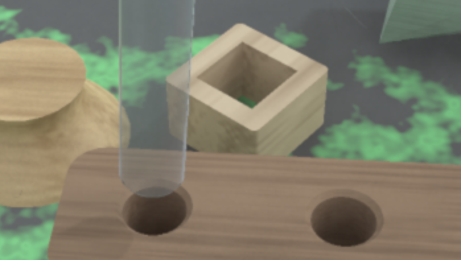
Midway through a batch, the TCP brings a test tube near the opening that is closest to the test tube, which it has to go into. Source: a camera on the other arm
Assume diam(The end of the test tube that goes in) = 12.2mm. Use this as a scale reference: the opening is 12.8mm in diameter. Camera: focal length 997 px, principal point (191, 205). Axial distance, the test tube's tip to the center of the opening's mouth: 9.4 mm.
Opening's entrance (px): (154, 206)
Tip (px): (151, 177)
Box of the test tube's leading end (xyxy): [122, 157, 180, 197]
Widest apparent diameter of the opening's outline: 65 px
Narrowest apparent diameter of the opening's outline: 48 px
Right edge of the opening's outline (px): (186, 203)
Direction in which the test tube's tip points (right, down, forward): [-0.05, 0.71, 0.71]
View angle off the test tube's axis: 46.7°
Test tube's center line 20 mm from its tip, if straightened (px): (144, 98)
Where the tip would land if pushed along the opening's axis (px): (154, 210)

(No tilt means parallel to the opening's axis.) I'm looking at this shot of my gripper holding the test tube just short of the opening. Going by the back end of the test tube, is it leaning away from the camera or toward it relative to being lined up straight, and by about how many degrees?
Away from the camera, 3.2°

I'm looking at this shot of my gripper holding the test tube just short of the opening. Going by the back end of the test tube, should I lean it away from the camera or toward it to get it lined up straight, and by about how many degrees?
Toward the camera, 3.2°

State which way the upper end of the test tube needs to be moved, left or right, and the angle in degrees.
Left, 5.0 degrees

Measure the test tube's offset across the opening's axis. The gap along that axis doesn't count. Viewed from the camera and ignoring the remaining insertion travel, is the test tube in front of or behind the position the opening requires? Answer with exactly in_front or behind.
in_front
